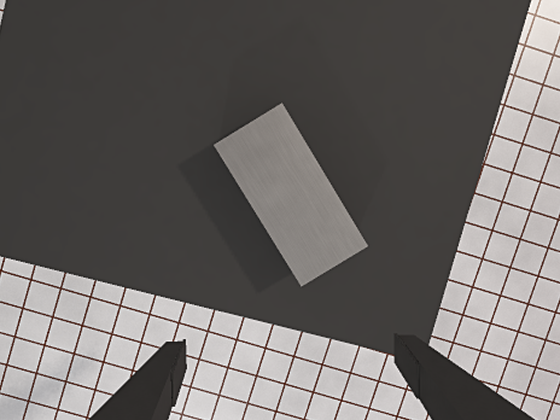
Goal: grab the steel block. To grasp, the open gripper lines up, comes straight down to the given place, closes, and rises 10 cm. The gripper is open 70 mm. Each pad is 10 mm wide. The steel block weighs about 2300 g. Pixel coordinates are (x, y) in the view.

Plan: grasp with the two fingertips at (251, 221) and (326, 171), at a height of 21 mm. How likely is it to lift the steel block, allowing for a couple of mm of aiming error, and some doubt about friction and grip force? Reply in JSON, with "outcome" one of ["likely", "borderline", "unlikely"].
{"outcome": "borderline"}
